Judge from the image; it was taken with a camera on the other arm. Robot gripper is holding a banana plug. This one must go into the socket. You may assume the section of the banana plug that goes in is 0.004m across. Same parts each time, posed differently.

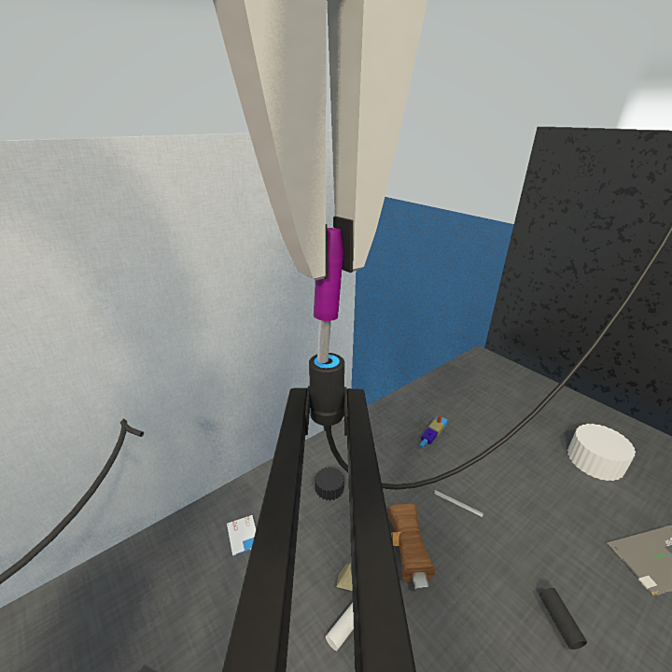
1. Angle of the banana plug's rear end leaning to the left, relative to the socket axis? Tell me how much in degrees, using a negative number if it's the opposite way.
-4.0
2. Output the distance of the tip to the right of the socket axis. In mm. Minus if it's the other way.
-1.5
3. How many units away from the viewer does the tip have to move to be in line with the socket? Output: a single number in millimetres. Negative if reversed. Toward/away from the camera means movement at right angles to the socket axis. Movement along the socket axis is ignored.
2.9
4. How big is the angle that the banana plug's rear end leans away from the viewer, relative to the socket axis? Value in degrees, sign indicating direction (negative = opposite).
2.5
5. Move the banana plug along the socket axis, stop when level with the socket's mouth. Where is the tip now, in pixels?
(322, 365)

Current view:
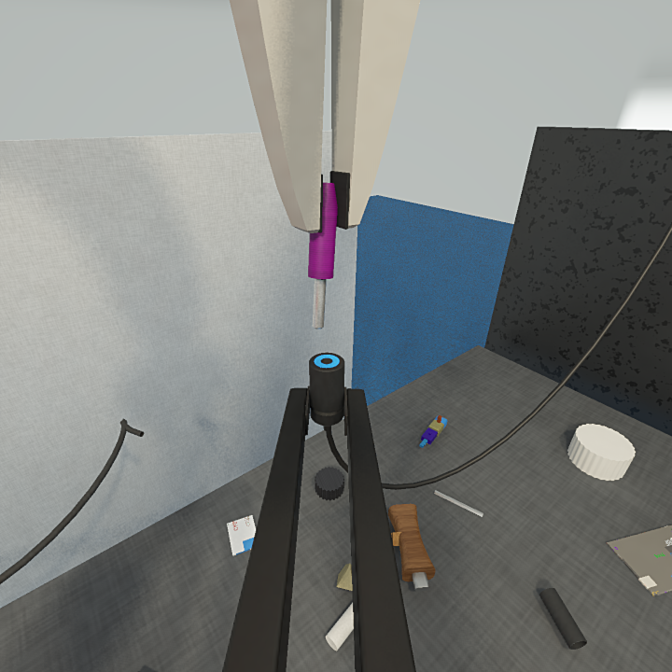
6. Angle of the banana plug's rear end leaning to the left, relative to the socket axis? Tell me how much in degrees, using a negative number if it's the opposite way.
-3.7
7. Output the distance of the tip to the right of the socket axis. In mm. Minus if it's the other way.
-3.0
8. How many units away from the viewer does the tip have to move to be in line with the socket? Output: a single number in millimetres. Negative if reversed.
2.5
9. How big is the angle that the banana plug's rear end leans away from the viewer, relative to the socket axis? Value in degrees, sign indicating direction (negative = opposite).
9.8
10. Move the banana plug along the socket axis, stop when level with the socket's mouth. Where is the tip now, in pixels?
(318, 364)

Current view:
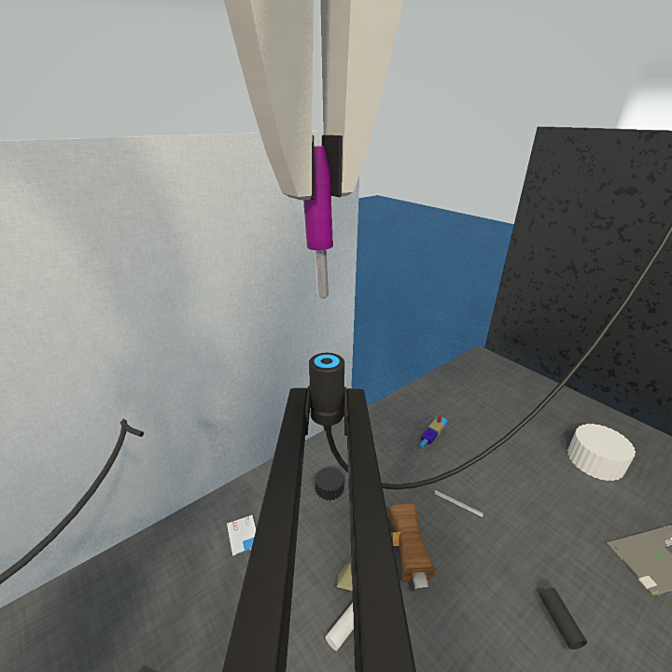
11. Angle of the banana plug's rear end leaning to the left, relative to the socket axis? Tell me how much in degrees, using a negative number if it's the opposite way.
2.4
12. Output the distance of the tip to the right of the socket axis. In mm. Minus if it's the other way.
-1.1
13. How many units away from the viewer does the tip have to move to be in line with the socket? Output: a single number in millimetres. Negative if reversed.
-2.7
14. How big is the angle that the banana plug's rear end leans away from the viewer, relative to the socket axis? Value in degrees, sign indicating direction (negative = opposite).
-1.8
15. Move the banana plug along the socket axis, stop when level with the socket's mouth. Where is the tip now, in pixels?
(323, 357)

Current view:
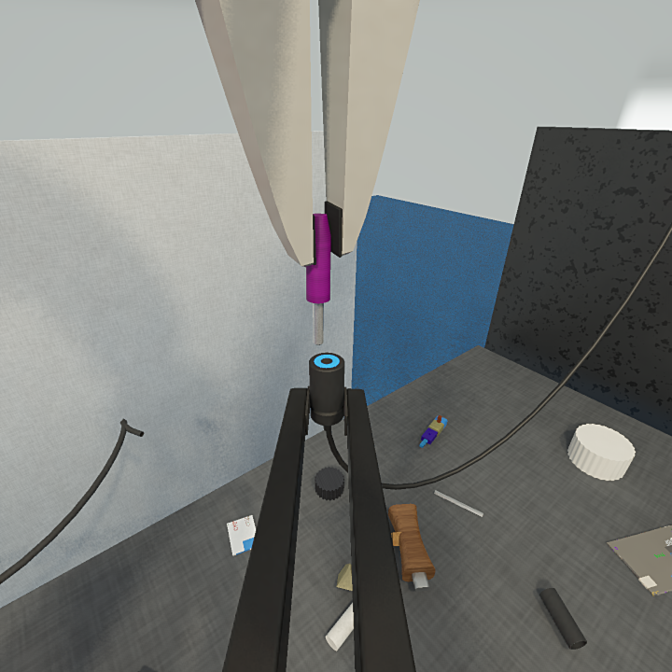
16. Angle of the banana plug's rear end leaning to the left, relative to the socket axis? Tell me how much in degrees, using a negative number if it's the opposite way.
-0.9
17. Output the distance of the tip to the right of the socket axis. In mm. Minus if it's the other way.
-3.1
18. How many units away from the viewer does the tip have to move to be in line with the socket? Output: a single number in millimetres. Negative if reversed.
-5.3
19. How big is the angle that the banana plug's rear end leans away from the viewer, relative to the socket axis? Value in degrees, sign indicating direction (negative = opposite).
2.1
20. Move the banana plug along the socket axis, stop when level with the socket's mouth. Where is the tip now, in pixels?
(318, 354)

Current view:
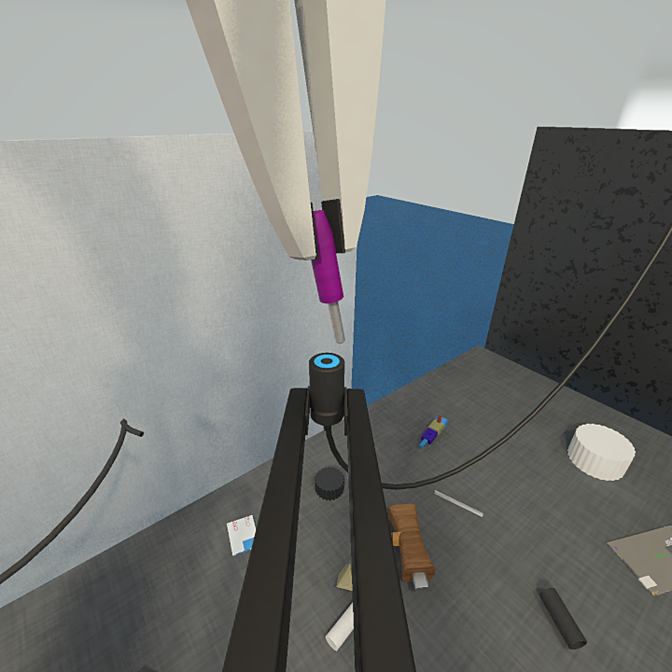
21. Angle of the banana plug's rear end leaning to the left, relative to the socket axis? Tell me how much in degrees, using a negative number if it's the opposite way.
10.1
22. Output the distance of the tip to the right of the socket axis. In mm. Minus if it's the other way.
5.0
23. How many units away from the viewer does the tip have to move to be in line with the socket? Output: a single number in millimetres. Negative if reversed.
-2.1
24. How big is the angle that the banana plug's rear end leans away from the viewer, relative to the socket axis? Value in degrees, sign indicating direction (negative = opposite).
-1.8
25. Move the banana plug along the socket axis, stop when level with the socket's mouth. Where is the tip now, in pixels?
(339, 358)

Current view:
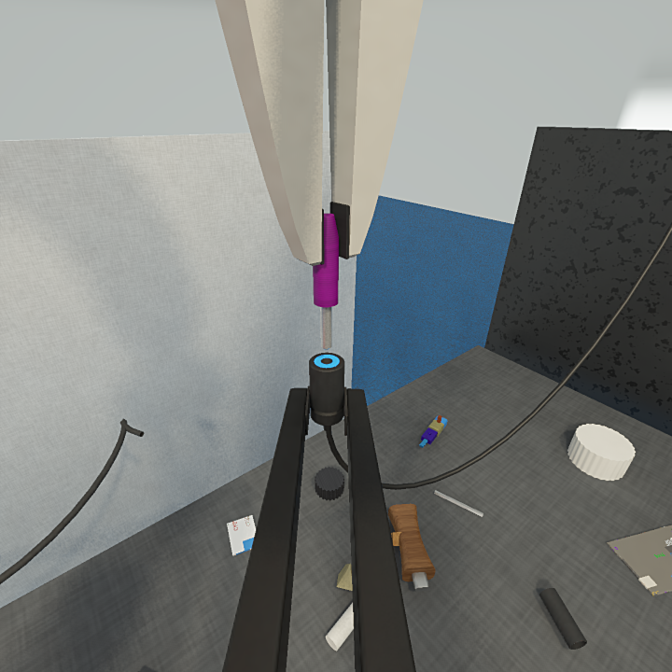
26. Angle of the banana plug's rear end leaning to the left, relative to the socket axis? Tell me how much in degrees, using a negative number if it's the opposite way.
0.1
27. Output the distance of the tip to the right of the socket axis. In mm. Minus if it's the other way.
-0.1
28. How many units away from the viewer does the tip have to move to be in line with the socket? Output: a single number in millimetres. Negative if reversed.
0.0
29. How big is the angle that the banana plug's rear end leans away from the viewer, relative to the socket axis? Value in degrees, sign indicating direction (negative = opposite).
0.2
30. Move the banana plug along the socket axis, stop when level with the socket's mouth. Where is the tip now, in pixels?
(326, 361)

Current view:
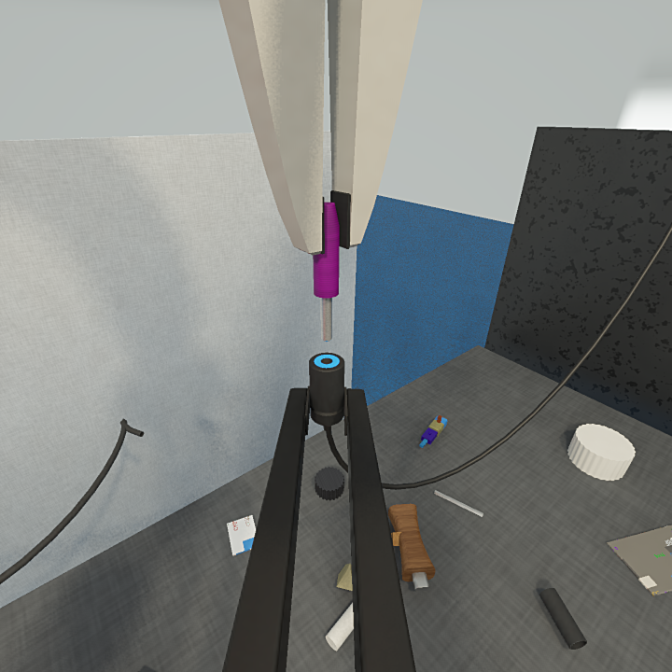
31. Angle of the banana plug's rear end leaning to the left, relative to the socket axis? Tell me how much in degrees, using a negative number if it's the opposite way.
0.0
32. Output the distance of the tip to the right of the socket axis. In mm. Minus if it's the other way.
0.0
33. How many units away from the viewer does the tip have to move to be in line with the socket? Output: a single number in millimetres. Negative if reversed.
0.0
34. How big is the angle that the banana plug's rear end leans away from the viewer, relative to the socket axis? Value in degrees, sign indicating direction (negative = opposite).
0.0
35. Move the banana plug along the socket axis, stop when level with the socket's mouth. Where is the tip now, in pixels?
(326, 361)

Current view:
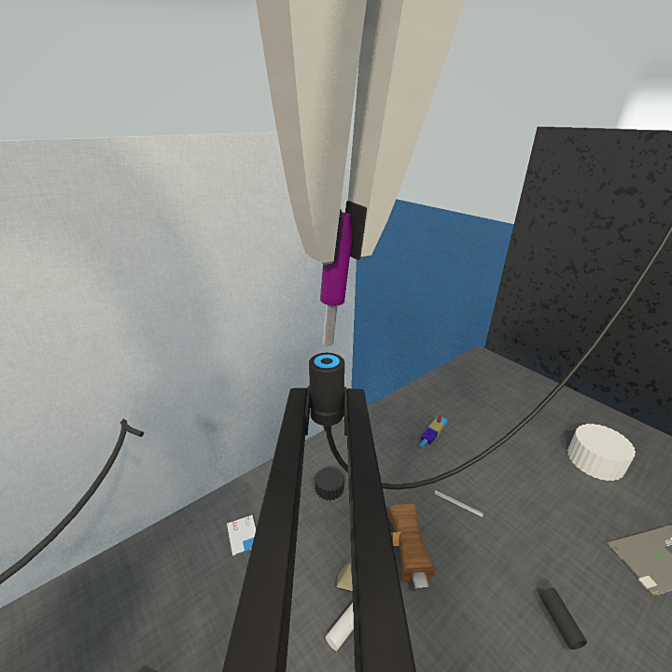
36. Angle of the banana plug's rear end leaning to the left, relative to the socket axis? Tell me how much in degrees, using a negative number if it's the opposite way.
-5.2
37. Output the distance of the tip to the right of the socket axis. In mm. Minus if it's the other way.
0.5
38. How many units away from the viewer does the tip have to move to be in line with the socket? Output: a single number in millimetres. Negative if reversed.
-1.5
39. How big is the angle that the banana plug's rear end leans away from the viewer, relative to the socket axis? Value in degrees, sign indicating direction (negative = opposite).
-2.8
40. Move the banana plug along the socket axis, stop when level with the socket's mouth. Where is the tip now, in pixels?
(327, 359)
